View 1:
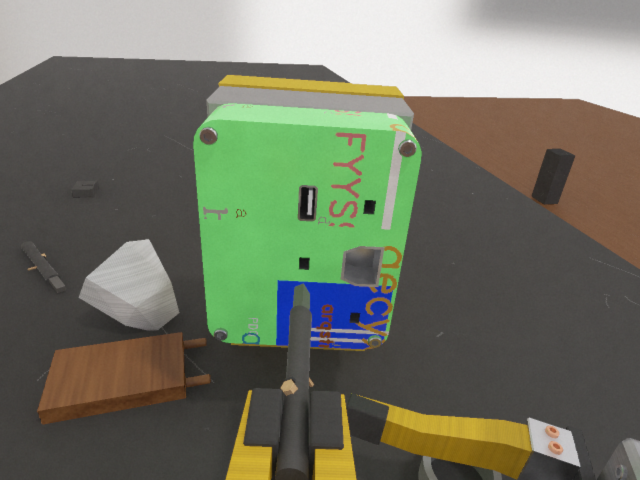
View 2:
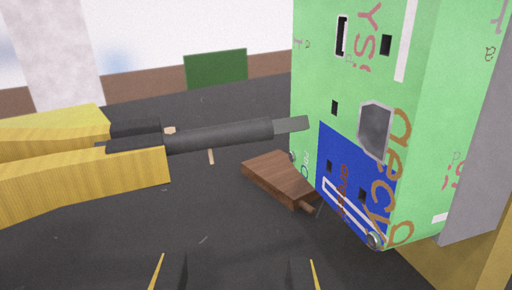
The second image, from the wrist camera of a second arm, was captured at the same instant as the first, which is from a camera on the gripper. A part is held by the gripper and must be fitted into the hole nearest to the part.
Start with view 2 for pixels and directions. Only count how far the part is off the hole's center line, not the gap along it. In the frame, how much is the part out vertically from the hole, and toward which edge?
3.8 mm, toward the bottom edge

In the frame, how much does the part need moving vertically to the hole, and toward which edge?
3.8 mm, toward the top edge

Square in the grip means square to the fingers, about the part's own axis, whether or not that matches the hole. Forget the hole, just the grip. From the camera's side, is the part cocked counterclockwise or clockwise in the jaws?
counterclockwise

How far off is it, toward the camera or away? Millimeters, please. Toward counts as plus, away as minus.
-1.8 mm

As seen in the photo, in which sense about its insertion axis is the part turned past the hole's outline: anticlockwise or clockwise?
anticlockwise

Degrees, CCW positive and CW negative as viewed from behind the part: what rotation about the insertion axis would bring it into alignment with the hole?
-29°

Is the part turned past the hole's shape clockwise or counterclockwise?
counterclockwise
